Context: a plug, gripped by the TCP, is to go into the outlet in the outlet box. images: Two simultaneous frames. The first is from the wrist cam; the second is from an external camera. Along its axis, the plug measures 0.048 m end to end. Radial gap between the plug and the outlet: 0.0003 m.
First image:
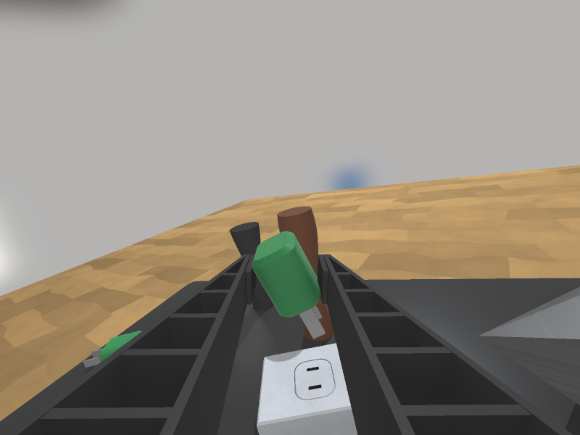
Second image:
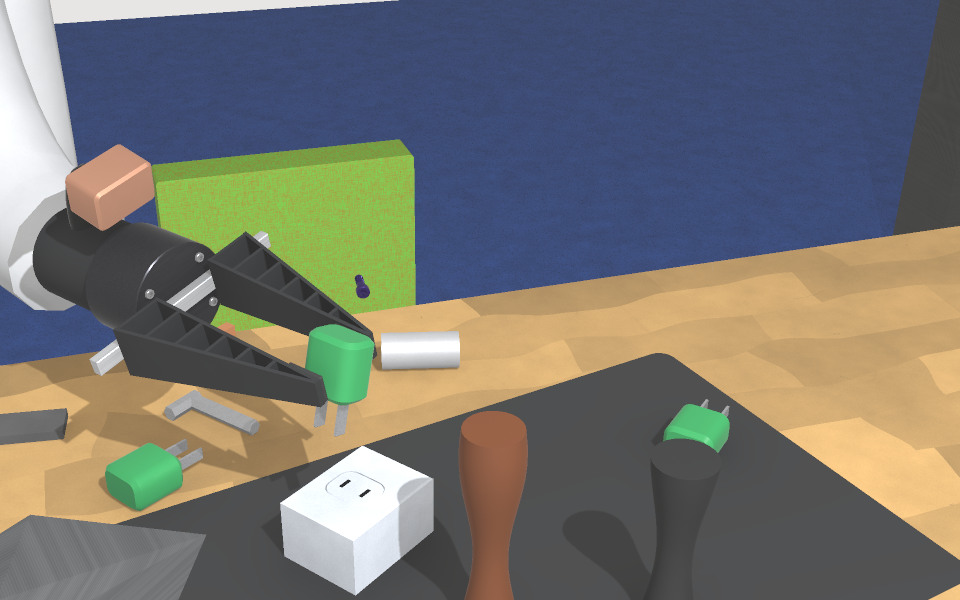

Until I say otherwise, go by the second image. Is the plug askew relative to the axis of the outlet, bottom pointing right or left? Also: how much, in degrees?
10° left
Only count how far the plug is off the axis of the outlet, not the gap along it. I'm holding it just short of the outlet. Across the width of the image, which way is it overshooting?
To the left.
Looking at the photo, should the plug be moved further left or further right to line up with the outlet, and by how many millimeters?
Further right, 11 mm
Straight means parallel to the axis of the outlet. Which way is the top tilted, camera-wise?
Away from the camera.
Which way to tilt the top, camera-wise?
Toward the camera.
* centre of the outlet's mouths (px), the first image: [313, 377]
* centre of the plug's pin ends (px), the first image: [318, 327]
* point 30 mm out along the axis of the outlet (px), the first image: [302, 330]
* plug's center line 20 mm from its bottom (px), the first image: [299, 294]
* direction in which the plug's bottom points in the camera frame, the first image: [0.46, 0.86, 0.23]
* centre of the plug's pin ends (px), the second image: [329, 430]
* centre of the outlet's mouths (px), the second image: [354, 488]
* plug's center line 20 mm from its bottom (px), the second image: [334, 390]
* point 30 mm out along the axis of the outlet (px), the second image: [352, 437]
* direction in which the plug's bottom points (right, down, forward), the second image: [-0.16, 0.95, 0.27]
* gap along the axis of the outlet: 35 mm
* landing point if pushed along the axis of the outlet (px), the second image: [332, 491]
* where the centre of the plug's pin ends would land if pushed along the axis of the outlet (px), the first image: [330, 385]
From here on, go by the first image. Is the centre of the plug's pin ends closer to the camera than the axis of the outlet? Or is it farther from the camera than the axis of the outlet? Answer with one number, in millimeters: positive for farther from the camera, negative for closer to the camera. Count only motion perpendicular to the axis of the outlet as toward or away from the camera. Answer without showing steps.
-8
